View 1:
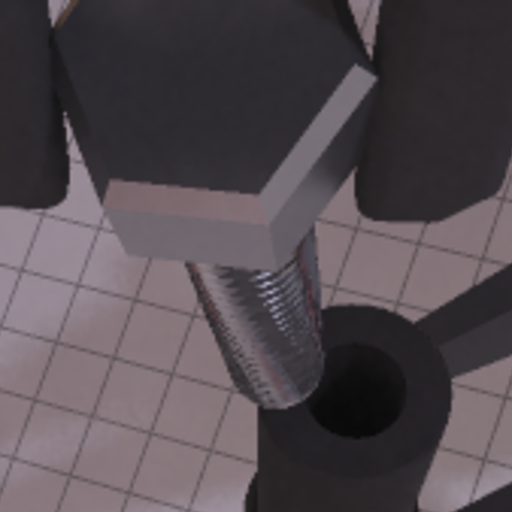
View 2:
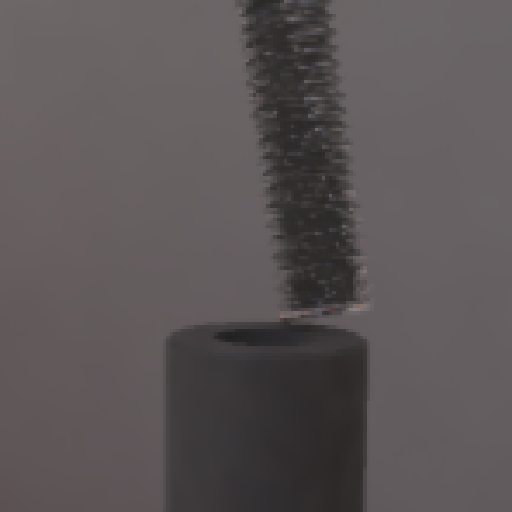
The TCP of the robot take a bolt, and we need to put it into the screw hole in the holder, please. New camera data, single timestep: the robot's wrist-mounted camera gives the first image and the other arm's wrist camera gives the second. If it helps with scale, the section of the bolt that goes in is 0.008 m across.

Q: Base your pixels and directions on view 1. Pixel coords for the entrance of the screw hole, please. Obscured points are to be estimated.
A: (355, 390)

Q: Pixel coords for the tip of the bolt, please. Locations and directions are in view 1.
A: (277, 361)

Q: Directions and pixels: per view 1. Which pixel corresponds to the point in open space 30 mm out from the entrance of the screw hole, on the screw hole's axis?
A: (413, 93)

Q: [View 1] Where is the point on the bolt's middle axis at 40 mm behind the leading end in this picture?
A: (203, 53)

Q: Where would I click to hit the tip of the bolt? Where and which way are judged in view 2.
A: (326, 316)

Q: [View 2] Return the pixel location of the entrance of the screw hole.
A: (266, 337)

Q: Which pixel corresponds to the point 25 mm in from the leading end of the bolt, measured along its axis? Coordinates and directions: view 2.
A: (283, 6)

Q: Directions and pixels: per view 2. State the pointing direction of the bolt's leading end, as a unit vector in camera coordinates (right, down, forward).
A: [0.14, 0.99, 0.00]

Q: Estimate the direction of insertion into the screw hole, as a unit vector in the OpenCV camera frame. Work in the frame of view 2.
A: [-0.02, 0.98, 0.19]

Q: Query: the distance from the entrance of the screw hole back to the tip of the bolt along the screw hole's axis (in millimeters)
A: 1.0 mm

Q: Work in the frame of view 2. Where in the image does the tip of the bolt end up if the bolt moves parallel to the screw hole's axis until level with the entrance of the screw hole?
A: (326, 328)

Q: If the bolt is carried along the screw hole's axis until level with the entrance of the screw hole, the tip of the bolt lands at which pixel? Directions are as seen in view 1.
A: (277, 367)

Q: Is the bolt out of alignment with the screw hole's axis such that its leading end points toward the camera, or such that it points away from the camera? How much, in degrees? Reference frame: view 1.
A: away, 14 deg

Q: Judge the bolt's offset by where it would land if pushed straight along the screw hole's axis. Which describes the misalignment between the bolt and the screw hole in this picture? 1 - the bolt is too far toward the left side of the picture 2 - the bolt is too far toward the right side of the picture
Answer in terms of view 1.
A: 1

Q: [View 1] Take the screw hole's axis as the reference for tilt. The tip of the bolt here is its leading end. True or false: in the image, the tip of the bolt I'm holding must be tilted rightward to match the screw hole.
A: False

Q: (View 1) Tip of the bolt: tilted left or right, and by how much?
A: Right by 4°

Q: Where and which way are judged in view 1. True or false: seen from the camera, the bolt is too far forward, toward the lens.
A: False

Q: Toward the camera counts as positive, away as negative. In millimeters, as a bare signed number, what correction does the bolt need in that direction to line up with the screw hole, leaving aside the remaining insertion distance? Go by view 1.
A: 1.2
